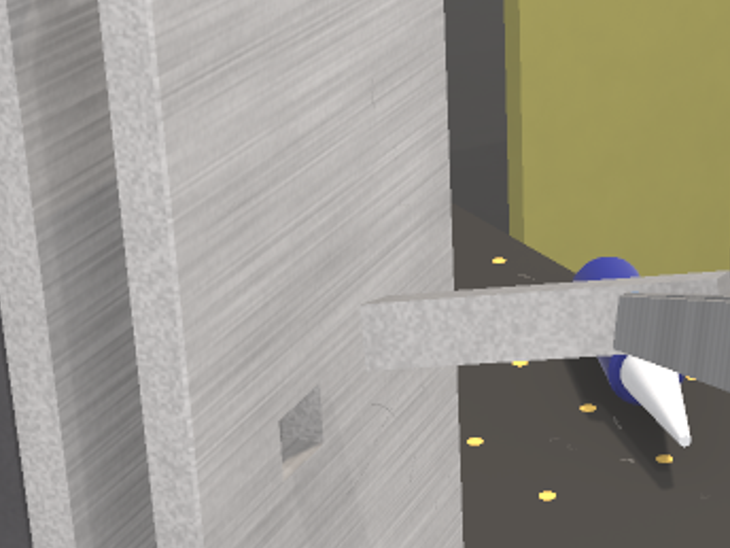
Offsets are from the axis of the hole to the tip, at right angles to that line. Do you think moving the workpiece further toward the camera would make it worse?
Yes
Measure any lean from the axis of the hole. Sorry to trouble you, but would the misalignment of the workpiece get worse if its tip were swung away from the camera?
No
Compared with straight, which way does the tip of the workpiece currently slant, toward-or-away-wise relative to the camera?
Toward the camera
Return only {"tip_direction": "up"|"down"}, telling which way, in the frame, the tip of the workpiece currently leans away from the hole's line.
{"tip_direction": "down"}
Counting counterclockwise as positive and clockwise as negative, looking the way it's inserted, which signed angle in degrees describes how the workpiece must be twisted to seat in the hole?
16.2°
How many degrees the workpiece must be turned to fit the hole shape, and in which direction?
16.2° counterclockwise
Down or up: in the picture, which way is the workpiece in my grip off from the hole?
up
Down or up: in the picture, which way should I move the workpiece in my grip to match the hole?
down
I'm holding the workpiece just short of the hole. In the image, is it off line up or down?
up
